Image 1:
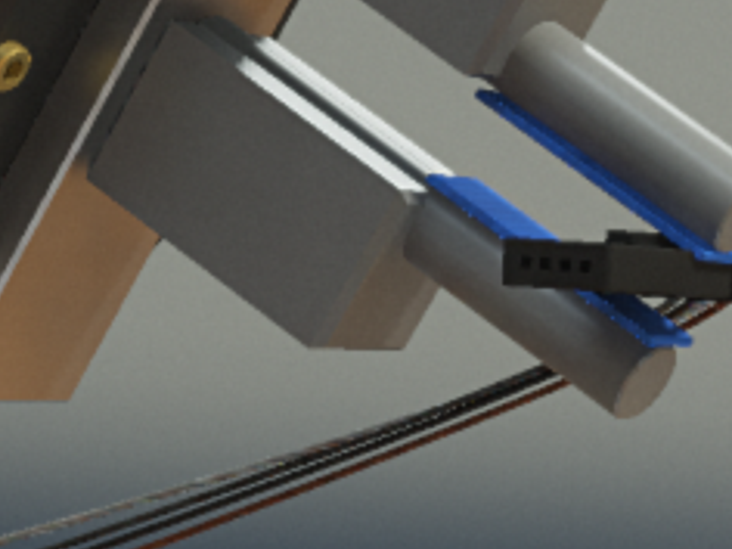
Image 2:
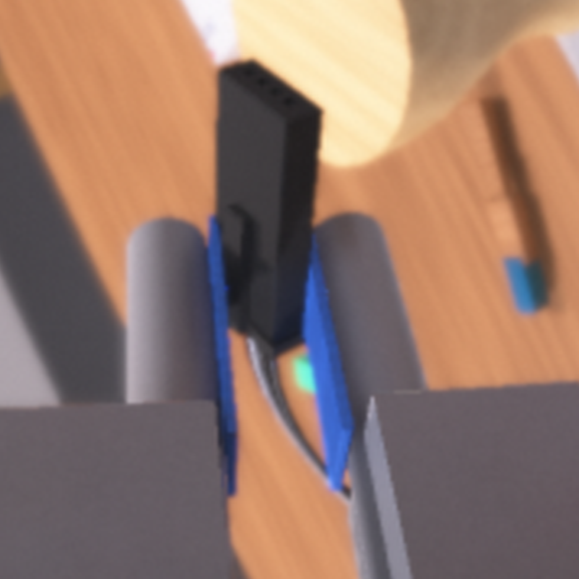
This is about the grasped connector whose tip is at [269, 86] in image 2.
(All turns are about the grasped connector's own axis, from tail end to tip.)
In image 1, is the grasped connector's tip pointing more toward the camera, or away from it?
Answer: toward

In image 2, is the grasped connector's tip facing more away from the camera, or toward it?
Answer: toward

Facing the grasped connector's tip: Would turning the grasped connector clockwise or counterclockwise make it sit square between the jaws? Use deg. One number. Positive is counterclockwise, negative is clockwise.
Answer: -30

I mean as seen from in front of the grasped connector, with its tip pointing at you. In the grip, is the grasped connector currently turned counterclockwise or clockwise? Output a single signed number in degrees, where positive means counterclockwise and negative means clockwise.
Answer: 30
